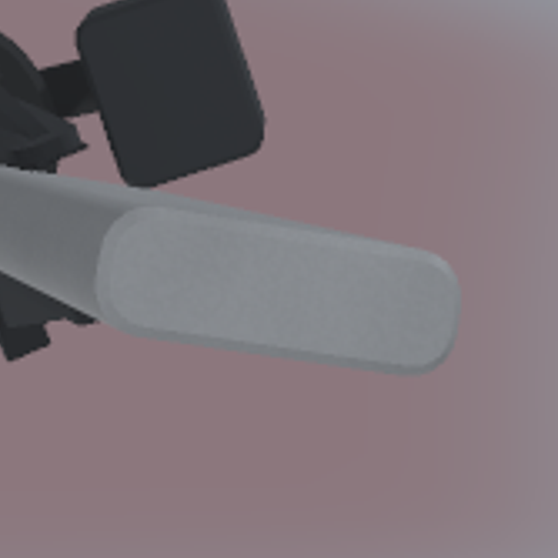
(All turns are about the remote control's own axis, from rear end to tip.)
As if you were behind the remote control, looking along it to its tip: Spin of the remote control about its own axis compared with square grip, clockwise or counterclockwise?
Counterclockwise
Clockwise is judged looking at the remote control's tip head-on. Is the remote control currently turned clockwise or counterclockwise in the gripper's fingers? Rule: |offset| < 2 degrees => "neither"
Clockwise
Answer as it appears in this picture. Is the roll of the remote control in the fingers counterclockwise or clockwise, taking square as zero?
Clockwise
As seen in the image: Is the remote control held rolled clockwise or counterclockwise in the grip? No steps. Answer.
Clockwise
